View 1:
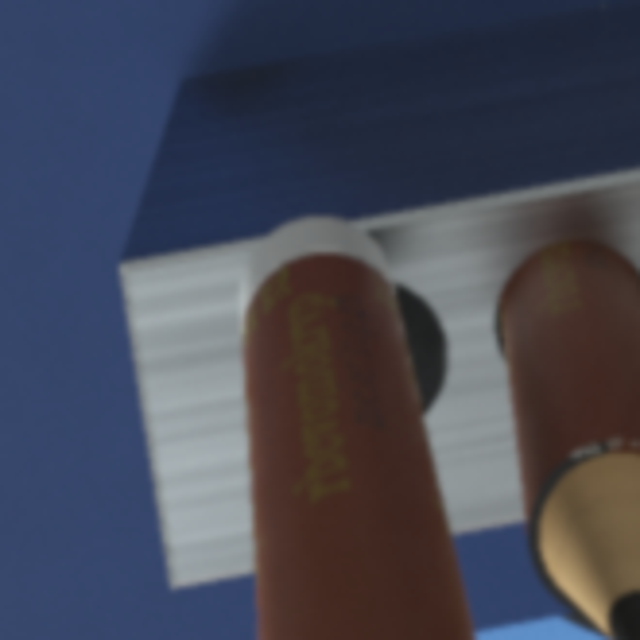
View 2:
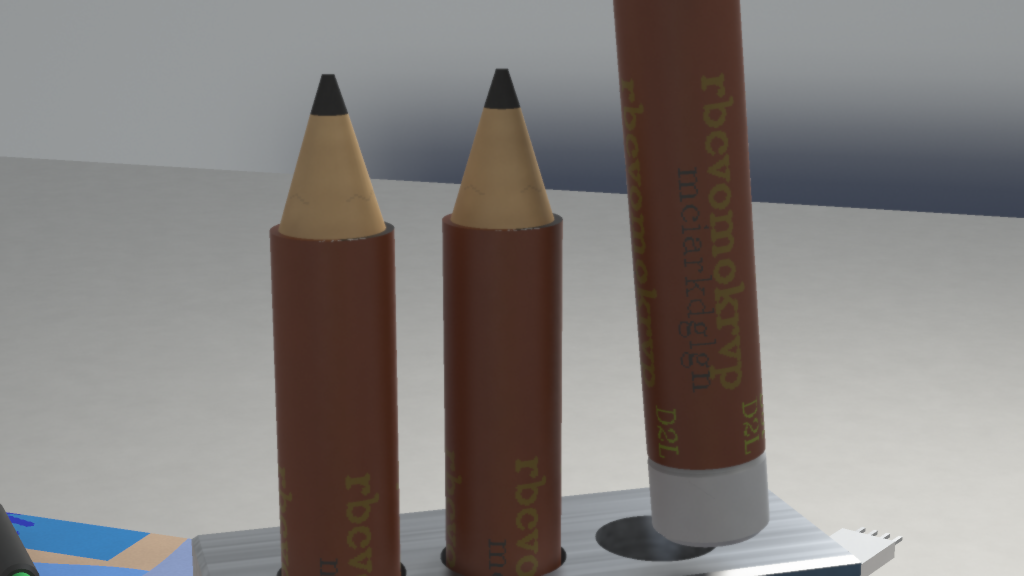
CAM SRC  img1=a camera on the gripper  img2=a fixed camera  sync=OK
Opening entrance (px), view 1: [367, 359]
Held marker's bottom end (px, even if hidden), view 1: [315, 288]
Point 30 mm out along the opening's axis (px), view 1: [363, 501]
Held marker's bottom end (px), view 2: [711, 527]
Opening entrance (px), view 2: [656, 537]
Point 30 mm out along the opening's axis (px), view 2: [661, 314]
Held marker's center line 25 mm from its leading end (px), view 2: [698, 335]
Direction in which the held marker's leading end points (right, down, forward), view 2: [0.09, 0.97, 0.23]
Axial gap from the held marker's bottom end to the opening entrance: 4.6 mm
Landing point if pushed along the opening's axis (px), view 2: [710, 561]
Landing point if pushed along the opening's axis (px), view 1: [317, 271]
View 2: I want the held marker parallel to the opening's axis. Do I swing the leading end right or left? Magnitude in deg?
5° left
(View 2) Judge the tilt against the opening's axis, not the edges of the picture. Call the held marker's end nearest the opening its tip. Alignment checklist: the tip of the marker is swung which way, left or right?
right
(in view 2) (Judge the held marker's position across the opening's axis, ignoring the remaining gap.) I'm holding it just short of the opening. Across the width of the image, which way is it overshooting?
To the right.
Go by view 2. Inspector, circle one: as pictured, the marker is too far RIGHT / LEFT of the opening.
Right
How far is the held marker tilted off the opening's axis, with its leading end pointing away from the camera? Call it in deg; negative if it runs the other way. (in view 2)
1
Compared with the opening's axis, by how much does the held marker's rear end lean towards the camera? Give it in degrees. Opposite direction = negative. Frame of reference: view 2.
1
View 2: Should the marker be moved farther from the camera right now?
Yes
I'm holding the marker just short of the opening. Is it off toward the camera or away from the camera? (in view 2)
It's off toward the camera.
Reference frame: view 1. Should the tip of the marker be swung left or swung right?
It should be swung right.
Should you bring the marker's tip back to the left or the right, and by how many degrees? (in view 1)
The right, 5°
